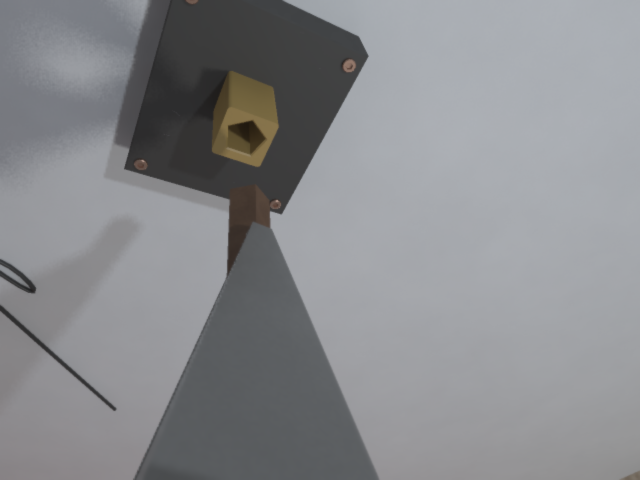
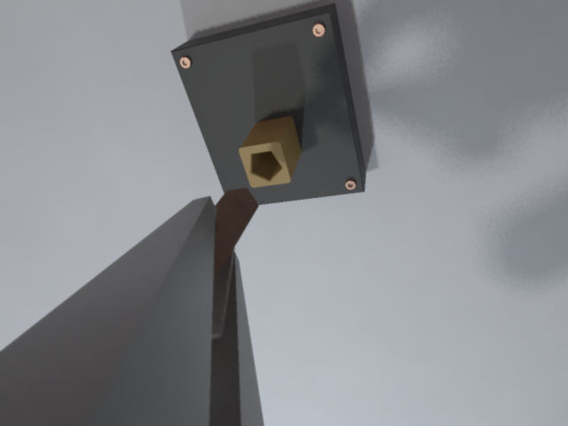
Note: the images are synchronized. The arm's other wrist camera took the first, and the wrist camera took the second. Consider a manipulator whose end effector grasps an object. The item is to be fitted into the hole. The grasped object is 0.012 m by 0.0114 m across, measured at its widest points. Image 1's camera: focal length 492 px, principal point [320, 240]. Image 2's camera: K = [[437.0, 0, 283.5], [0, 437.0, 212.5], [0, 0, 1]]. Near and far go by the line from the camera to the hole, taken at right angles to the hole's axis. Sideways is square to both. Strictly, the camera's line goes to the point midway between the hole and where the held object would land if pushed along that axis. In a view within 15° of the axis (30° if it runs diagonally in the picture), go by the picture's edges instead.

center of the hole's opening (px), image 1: [244, 138]
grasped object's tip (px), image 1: [247, 199]
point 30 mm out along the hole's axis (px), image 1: [247, 193]
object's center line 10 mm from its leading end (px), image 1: [247, 224]
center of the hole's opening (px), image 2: [264, 165]
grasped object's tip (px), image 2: [241, 202]
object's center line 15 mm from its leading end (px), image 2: [226, 224]
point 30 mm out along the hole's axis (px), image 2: [244, 206]
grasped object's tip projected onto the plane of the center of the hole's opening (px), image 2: [262, 162]
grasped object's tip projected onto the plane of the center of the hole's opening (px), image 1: [245, 143]
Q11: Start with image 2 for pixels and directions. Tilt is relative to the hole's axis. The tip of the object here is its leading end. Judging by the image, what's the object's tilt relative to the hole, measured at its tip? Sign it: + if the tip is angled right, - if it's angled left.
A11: 4°
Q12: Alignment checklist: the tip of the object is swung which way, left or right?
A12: right
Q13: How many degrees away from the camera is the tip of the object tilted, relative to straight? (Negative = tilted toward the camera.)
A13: 4°
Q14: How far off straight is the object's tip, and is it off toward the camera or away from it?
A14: 4°, away from the camera
